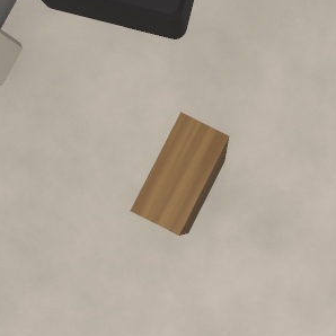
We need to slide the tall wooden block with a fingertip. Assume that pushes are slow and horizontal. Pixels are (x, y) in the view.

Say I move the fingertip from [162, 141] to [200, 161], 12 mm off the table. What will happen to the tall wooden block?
It slides, and turns clockwise by about 35° (seen from above).
